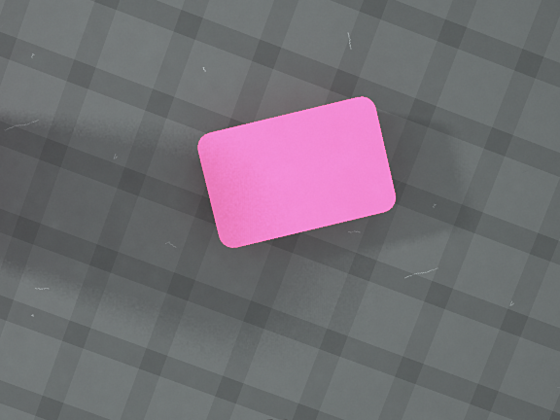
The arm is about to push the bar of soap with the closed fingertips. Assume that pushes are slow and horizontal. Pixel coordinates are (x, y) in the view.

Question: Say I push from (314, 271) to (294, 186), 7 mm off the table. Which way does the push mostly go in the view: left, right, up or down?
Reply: up

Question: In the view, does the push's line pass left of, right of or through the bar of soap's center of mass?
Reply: Through it

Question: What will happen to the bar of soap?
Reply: It slides along with almost no turn.
